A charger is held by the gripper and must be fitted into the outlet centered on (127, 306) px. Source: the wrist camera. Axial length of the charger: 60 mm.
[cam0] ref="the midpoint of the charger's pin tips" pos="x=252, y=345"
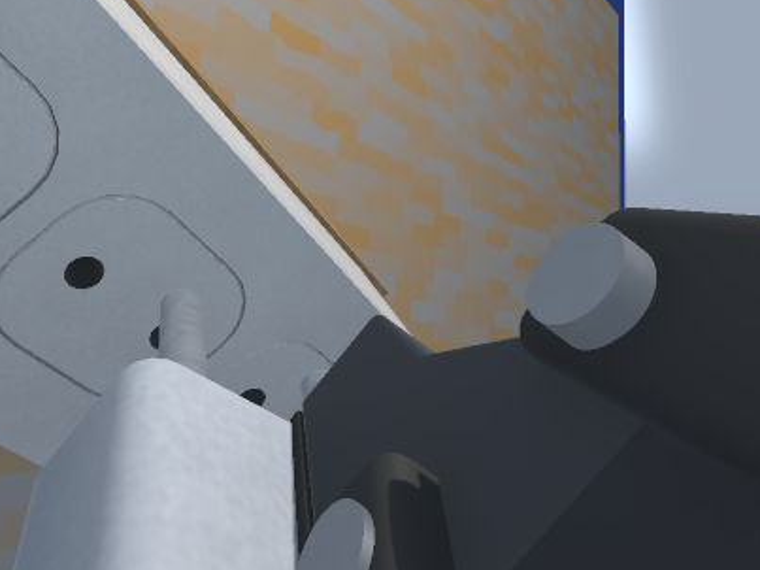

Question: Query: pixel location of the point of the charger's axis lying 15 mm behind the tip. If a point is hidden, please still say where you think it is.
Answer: x=274, y=457
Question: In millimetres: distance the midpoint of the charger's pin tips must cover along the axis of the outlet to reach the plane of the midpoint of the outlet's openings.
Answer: 29.2 mm
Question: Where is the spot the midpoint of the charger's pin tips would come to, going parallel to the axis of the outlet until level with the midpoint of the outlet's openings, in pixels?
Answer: x=193, y=209
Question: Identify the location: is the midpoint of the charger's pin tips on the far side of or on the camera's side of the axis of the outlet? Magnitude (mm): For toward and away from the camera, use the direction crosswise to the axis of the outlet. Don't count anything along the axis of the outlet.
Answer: 13.1 mm to the camera's side
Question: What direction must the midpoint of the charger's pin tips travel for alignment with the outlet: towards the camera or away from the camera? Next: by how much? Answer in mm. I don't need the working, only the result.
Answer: 13.1 mm away
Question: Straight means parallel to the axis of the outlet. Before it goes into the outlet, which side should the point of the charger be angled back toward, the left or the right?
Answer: It should be angled back toward the left.
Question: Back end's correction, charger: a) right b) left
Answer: a
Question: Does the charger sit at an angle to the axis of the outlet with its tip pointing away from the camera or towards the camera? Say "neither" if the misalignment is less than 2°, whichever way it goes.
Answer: Away
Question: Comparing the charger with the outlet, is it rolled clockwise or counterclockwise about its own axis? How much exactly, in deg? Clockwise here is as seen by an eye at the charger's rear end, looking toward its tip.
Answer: 14° counterclockwise
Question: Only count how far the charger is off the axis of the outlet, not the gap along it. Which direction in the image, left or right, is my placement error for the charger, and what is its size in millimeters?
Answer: Right, 13.5 mm
